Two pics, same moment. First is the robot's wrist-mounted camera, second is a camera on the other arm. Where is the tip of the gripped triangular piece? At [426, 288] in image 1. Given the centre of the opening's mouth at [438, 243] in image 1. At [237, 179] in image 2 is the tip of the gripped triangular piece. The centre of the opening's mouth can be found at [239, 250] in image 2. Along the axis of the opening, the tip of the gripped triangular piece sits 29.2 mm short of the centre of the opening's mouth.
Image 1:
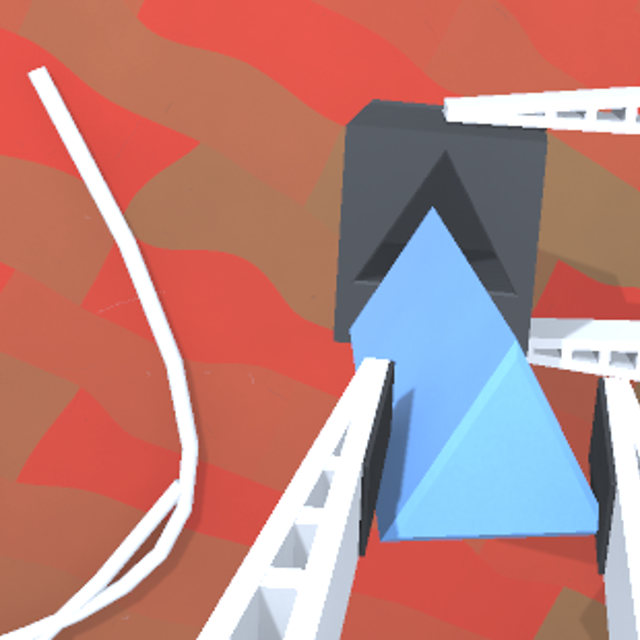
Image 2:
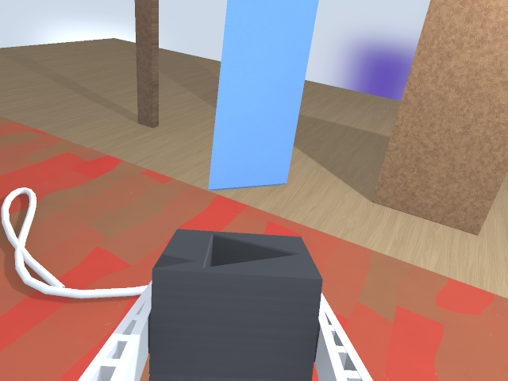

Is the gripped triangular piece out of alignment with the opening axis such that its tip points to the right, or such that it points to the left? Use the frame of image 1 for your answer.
Left
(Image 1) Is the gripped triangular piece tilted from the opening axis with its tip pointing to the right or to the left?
Left
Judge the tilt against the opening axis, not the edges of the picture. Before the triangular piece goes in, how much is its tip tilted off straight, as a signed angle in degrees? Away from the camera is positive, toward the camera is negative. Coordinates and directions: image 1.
+6°
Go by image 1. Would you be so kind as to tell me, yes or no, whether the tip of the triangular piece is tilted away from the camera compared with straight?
Yes
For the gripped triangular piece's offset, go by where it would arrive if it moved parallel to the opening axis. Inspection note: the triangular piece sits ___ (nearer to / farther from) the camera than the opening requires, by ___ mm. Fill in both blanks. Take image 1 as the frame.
Farther from, 3 mm
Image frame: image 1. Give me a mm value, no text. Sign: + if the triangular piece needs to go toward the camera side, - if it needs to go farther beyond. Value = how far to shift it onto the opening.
3
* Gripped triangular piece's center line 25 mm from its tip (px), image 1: [439, 319]
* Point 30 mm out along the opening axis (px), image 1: [428, 278]
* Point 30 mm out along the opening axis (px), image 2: [244, 178]
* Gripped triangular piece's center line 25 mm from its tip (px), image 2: [244, 118]
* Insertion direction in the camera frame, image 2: [-0.07, 0.98, 0.17]
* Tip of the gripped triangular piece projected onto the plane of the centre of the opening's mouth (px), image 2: [232, 249]
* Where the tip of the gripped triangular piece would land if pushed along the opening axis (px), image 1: [436, 253]
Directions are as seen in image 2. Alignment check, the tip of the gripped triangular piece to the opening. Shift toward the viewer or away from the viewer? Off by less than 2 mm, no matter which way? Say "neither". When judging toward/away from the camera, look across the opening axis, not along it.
neither
